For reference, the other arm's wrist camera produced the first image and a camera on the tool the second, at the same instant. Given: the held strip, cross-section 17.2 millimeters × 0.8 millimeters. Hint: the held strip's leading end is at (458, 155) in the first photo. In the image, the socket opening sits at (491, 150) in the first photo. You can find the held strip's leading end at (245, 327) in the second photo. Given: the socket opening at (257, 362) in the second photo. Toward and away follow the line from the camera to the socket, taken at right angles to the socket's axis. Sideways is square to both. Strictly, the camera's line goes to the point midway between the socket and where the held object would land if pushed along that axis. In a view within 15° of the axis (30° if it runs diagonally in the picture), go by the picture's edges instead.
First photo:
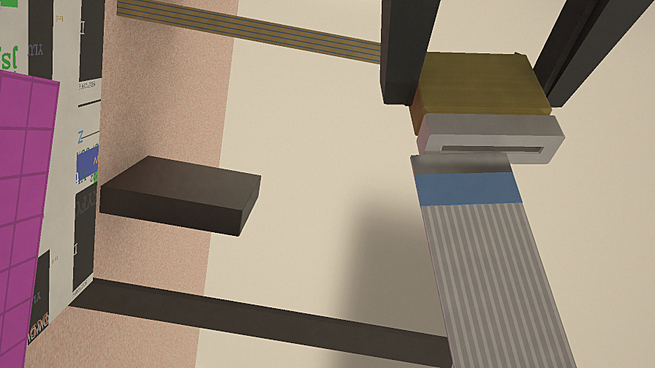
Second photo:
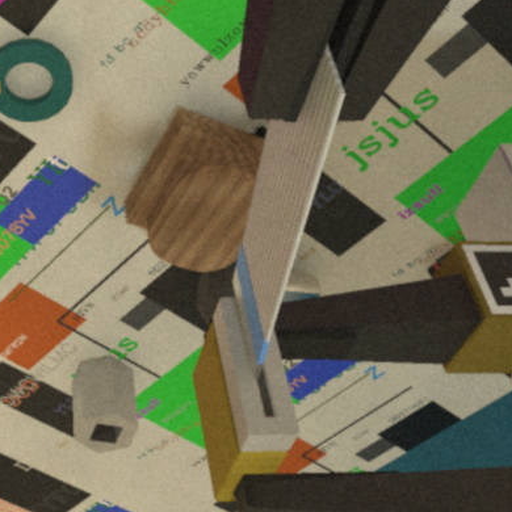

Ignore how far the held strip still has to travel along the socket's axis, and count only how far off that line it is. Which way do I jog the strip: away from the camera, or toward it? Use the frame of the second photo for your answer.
toward
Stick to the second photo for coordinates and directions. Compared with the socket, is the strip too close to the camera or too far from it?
Too far
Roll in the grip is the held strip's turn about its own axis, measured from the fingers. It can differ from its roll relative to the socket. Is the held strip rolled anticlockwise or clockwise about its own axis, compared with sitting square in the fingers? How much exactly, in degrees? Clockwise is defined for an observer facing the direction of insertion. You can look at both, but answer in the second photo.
0°
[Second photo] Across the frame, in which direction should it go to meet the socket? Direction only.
right
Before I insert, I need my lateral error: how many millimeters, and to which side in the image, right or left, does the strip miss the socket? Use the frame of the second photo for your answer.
3.7 mm, left
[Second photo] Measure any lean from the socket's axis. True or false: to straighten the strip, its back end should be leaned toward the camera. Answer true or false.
false
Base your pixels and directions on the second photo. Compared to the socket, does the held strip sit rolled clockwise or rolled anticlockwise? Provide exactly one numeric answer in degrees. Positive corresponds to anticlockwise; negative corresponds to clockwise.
0
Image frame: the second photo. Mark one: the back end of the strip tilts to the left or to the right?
left
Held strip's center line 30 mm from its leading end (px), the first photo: (505, 327)
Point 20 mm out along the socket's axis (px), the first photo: (526, 249)
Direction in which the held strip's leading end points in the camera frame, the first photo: [-0.08, -0.85, 0.52]
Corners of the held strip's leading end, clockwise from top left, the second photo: (232, 281), (237, 281), (258, 377), (253, 377)
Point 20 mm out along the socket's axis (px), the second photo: (296, 279)
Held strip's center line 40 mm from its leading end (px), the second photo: (293, 143)
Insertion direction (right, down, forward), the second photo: [-0.08, 0.62, 0.78]
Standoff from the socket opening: 0.5 mm
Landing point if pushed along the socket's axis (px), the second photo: (244, 329)
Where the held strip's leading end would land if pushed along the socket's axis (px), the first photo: (457, 153)
